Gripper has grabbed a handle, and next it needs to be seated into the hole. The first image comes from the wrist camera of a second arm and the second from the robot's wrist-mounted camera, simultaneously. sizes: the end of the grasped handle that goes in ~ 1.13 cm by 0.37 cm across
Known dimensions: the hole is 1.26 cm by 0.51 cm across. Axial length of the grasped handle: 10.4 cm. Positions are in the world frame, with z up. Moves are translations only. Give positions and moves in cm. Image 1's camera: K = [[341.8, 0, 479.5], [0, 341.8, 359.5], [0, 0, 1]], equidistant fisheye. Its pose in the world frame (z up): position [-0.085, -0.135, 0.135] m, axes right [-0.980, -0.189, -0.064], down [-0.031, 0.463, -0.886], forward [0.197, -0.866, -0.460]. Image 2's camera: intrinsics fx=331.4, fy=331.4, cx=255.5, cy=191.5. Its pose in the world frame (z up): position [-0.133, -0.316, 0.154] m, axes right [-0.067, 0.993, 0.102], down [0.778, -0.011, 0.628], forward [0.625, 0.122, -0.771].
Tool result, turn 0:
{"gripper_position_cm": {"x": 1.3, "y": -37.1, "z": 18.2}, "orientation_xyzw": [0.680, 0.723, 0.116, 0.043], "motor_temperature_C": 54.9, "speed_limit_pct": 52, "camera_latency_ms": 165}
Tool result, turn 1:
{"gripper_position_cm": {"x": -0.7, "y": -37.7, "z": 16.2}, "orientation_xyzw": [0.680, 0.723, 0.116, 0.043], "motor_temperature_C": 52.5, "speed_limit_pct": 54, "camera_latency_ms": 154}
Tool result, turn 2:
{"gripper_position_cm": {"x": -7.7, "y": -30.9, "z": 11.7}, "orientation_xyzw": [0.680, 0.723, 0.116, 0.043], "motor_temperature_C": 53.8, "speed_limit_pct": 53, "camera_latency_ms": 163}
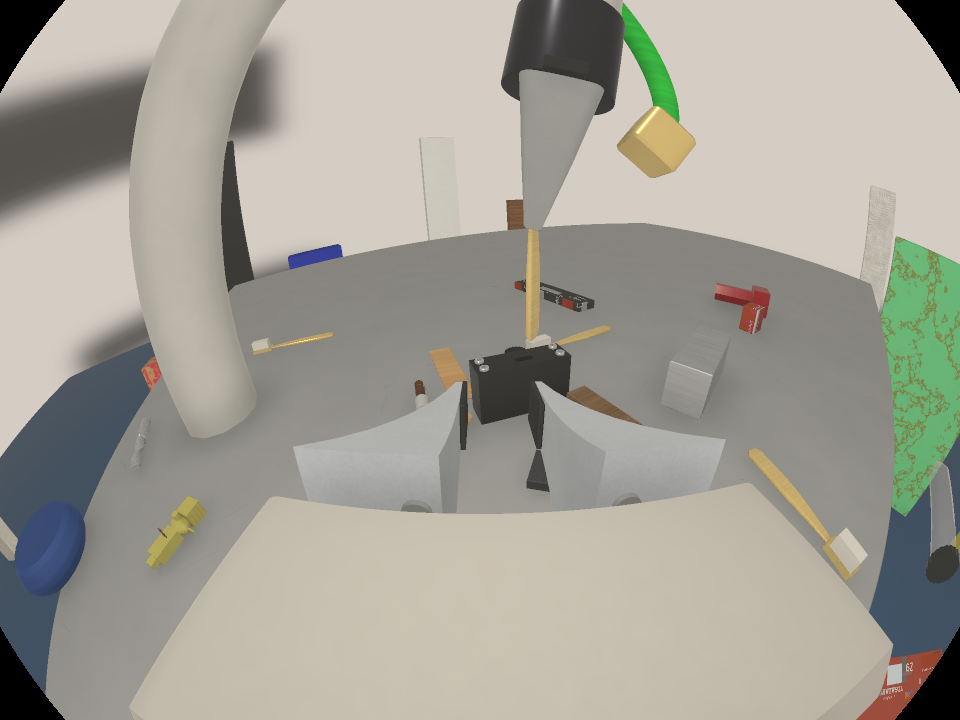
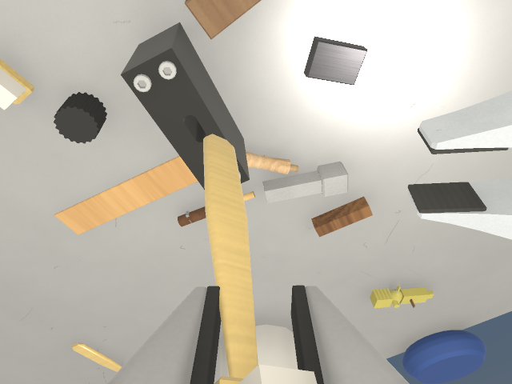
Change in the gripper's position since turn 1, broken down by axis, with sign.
{"x": -7.0, "y": 6.8, "z": -4.5}
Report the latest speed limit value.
53%
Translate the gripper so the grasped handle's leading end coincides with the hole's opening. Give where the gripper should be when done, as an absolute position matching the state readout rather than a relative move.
{"x": -7.2, "y": -31.8, "z": 10.0}
